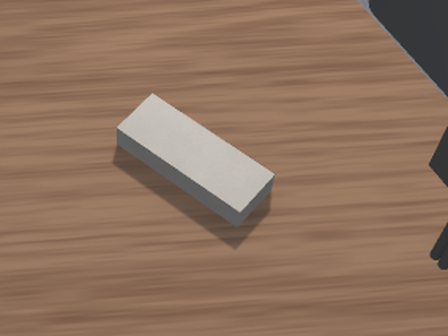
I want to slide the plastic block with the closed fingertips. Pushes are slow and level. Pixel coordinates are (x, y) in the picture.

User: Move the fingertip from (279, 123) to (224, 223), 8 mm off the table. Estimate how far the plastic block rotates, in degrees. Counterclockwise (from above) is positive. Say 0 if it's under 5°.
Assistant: -46
